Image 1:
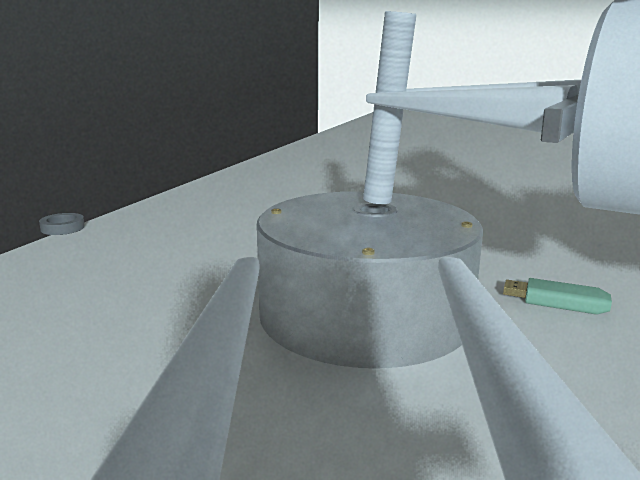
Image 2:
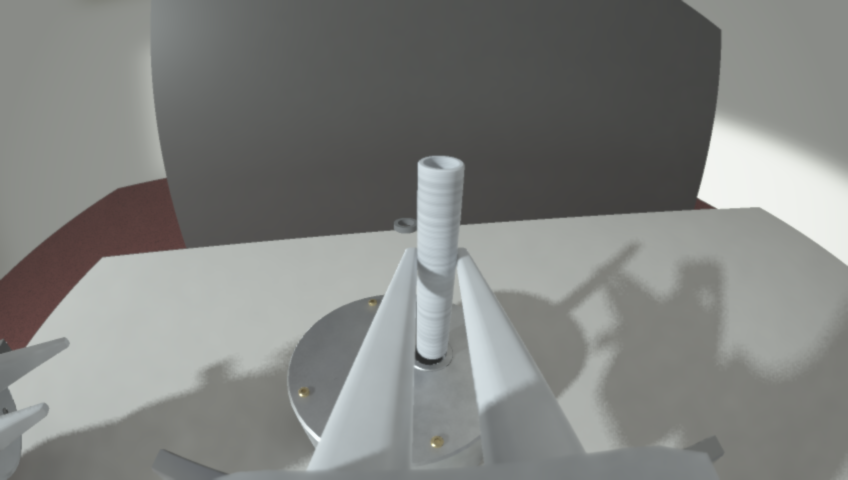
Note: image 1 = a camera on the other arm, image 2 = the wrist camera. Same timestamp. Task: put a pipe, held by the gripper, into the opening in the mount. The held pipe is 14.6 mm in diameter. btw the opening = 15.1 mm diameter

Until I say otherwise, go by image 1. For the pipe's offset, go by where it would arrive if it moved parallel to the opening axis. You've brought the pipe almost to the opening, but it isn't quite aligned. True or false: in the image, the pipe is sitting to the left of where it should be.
False
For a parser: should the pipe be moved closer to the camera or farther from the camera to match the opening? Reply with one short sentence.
It should be moved closer to the camera.
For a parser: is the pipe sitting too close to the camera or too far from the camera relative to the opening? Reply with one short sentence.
It is too far from the camera.
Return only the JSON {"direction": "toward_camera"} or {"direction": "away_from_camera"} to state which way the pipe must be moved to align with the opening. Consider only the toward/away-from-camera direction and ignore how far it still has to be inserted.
{"direction": "toward_camera"}
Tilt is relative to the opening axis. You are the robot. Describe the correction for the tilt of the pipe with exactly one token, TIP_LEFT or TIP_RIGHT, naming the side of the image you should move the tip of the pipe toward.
TIP_RIGHT
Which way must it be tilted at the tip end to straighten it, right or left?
right
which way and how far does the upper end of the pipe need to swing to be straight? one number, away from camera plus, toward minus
+2°
